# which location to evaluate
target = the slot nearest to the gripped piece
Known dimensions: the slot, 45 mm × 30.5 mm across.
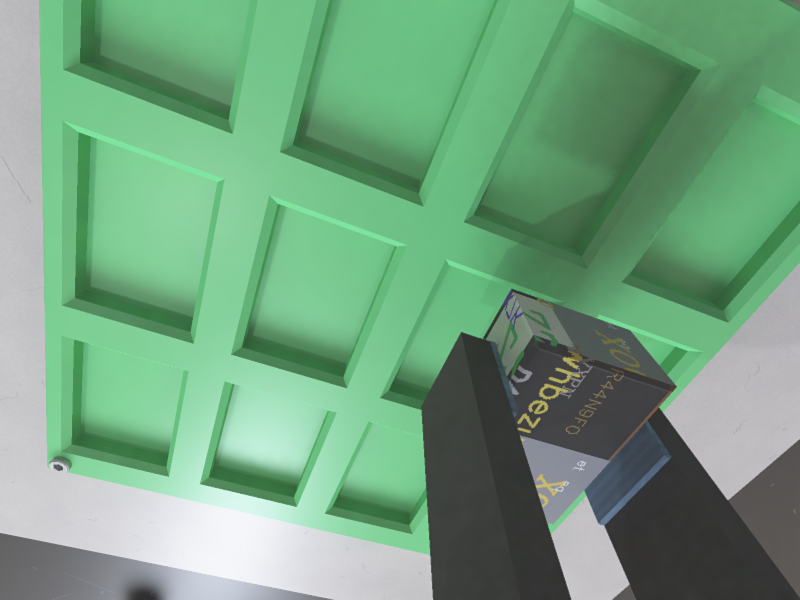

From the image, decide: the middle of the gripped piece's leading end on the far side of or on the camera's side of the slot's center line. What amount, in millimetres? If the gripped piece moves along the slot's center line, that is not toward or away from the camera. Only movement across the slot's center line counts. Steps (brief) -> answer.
Leading end at [522, 381], slot at [466, 353]
Gap along the axis ≈ 18.0 mm
Pushed straight in, it lands at [506, 338]
Its miss has a component of 3.7 px towards the camera
Scale that way ≈ 2.89 px/mm
Offset = 3.7 / 2.89 = 1.3 mm
Final answer: 1.3 mm to the camera's side
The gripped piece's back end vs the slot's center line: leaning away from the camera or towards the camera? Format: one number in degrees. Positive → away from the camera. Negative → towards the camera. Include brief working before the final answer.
Leading end at [522, 381]
20 mm back along its center line: [546, 446]
If it were straight, that would be at [546, 446]
The difference has a component of 0.4 px away from the camera
At about 3.43 px/mm, that's 0.4 / 3.43 = 0.1 mm
Its back end leans asin(0.1 / 20) = 0° that way
Final answer: 0
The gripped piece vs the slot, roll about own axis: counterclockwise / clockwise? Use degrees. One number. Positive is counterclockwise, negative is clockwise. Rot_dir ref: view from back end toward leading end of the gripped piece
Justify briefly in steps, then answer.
Across its leading end, its midline runs from [469, 364] to [572, 396]
Matched to the slot, that would run from [469, 364] to [571, 396]
So it's rolled about 0°
Final answer: 0
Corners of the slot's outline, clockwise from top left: [449, 268], [554, 305], [479, 421], [388, 395]
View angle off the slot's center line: 37 degrees
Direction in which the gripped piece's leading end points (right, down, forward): [0.00, -0.50, 0.87]
